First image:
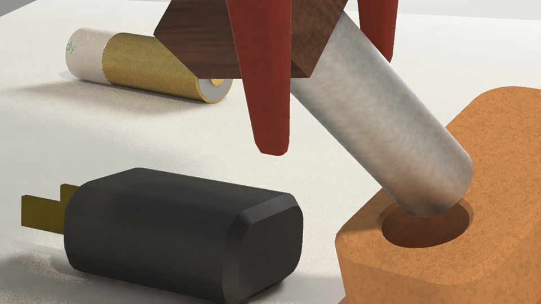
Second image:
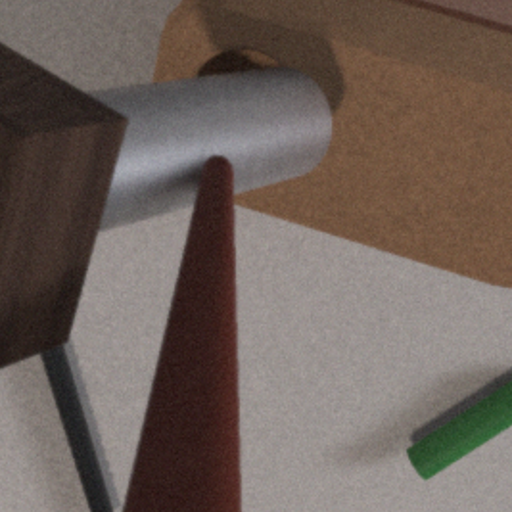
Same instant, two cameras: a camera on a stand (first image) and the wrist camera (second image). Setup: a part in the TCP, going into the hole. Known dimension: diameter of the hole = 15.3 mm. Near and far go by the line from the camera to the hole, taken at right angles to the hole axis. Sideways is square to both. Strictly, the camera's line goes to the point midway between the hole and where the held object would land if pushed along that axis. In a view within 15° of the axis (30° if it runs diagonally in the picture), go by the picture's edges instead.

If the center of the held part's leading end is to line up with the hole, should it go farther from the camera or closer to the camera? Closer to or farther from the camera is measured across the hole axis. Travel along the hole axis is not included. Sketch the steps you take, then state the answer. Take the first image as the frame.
The first image: tip at (435,181), hole at (424,219)
The second image: tip at (284,122), hole at (243,103)
Let g be the gap along the axis, d the offset away from the first image's camera, and s the offset to the right in the first image
s ≈ 2.9 mm
In the first image it looks 6.2 mm out along the axis: 0.83 g + 0.56 d = 6.2
In the second image it looks -0.4 mm out along the axis: 0.49 g - 0.66 d + 0.57 s = -0.4
Solving: g = 3.6 mm, d = 5.8 mm
Answer: closer

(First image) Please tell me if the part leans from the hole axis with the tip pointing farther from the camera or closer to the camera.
farther

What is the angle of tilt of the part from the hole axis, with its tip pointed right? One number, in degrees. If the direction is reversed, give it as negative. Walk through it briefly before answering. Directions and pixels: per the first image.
Tip at (435,181)
30 mm back along its center line: (343,80)
If it were straight, that would be at (410,27)
The difference has a component of 74.7 px left
At about 6.22 px/mm, that's 74.7 / 6.22 = 12.0 mm
Its rear end leans asin(12.0 / 30) = 24° that way, so its tip points right
Answer: 24

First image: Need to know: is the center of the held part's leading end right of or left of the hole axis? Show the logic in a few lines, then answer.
Tip at (435,181), hole at (424,219)
Gap along the axis ≈ 3.7 mm
Pushed straight in, it lands at (438,198)
Its miss has a component of 17.0 px right
Scale that way ≈ 5.77 px/mm
Offset = 17.0 / 5.77 = 2.9 mm
Answer: right

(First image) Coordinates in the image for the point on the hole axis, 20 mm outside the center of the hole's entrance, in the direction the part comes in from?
(407,119)

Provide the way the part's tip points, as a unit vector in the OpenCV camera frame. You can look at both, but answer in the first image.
[0.58, 0.55, 0.60]

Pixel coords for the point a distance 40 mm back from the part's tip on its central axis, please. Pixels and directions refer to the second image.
(64,167)

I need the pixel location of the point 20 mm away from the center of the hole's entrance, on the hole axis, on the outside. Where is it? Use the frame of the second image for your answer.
(204,174)

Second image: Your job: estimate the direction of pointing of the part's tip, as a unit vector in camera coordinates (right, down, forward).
[0.57, -0.08, 0.82]

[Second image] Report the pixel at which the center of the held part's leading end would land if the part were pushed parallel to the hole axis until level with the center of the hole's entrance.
(289,110)
